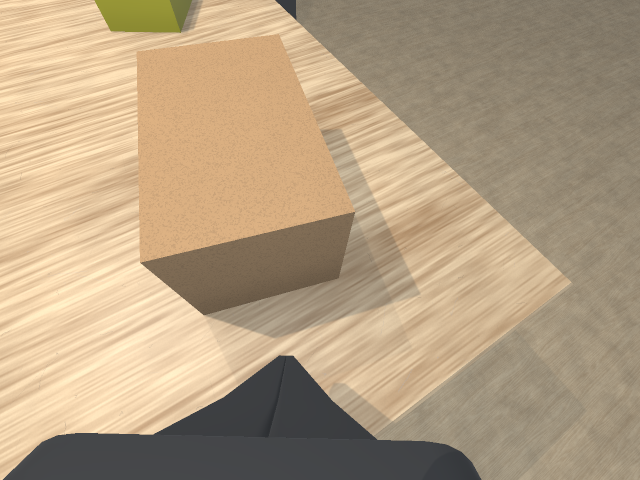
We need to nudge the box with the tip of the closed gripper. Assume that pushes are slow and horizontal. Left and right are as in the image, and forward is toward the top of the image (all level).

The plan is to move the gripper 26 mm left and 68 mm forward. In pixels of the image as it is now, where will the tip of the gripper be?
(245, 225)

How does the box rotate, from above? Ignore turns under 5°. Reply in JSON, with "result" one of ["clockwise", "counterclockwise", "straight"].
{"result": "straight"}

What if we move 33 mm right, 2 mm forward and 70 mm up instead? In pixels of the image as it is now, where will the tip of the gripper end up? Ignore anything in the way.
(410, 316)

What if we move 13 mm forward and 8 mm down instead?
(289, 332)

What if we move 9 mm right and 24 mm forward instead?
(308, 305)

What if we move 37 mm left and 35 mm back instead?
(182, 461)

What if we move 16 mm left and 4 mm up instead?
(248, 359)

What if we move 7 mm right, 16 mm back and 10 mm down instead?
(301, 402)
